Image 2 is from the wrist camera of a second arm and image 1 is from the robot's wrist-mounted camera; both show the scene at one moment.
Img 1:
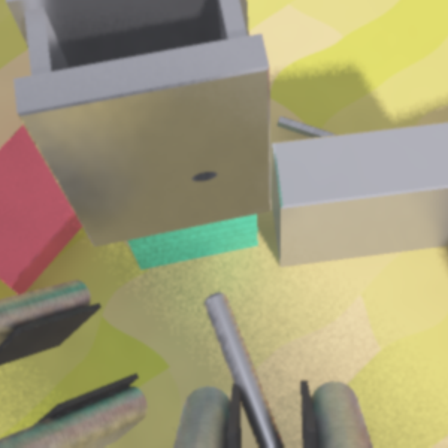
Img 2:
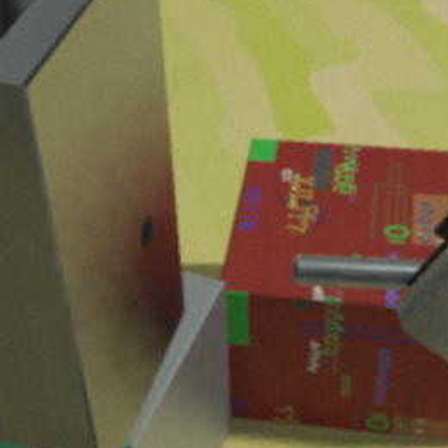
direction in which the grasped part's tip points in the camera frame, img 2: [-0.99, -0.05, 0.12]
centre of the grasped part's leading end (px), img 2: (293, 269)
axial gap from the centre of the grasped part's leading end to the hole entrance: 22 mm
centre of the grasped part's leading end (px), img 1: (213, 295)
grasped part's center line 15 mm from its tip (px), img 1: (245, 379)
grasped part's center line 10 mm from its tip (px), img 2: (368, 273)
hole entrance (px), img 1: (204, 176)
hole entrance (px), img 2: (146, 232)

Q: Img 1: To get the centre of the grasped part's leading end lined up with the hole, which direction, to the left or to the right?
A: right

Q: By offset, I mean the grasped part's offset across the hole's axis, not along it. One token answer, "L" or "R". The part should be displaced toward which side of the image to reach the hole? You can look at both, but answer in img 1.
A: R
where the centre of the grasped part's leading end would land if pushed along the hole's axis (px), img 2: (141, 242)
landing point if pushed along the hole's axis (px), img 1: (192, 178)

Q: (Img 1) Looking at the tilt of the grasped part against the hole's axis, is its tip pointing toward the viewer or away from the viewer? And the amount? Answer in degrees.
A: 0 deg

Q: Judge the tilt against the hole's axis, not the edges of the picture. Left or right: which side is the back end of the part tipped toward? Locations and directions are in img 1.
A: Right
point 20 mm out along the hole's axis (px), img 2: (285, 256)
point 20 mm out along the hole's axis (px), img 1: (224, 284)
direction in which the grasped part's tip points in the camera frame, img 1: [-0.38, -0.82, 0.43]

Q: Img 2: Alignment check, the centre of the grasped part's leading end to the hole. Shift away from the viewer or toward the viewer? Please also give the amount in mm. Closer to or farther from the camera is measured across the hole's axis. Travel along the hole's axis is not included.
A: 2 mm away

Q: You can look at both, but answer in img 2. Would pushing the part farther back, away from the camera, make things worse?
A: No

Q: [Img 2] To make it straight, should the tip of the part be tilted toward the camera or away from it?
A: The tip should be tilted 7° away from the camera.

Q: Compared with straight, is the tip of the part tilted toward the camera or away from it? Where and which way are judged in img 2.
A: The tip is tilted 7° toward the camera.
